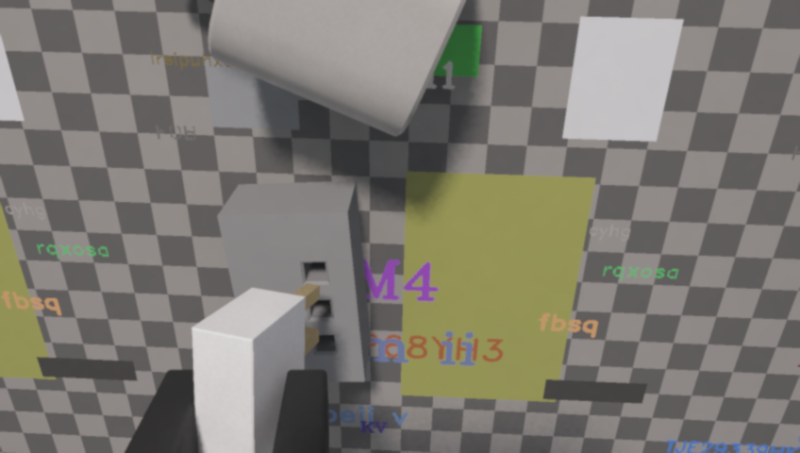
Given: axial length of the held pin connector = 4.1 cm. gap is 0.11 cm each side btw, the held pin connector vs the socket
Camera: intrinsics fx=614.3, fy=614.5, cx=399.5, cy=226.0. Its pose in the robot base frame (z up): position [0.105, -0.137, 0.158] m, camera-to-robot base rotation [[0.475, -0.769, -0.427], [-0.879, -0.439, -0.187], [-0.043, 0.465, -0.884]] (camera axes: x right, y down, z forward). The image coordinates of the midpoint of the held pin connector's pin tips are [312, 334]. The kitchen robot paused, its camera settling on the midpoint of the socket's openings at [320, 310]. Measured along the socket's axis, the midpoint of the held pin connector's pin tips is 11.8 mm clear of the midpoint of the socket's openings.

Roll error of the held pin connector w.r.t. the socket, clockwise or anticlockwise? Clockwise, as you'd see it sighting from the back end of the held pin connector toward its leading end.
Clockwise
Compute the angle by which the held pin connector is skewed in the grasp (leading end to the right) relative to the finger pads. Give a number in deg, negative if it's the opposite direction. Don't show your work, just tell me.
18
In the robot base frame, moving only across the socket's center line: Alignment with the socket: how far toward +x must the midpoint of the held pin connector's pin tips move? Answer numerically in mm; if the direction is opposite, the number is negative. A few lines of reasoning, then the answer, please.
Move to the right ≈ 0.3 mm, along [0.22, -0.98, 0.00]
Move away from the viewer ≈ 0.8 mm, along [-0.98, -0.22, 0.00]
x: 0.3 × 0.22 + 0.8 × -0.98 = -0.7 mm
=> -0.7
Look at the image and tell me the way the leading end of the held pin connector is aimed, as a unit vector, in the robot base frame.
[-0.07, -0.32, -0.95]
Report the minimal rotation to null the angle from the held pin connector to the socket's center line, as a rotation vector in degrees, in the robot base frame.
[19, -4, 0]
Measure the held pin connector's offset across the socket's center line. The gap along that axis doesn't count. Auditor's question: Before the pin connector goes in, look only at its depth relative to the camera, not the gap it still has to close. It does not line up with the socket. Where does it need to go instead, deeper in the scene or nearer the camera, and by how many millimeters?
Deeper in the scene, 0.8 mm
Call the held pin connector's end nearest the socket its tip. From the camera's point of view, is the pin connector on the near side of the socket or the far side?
The near side.
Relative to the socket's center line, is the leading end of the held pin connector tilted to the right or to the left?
Right
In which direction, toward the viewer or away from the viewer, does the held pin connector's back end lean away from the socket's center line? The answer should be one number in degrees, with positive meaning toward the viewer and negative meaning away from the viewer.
8
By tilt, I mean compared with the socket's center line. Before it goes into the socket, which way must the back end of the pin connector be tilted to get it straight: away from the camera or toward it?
The back end must be tilted 8° away from the camera.
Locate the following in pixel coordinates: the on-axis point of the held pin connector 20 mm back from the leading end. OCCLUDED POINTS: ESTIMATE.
[275, 369]
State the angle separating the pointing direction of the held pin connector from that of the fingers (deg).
24
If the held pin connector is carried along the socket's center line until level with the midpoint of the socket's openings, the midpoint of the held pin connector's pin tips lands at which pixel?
[319, 307]
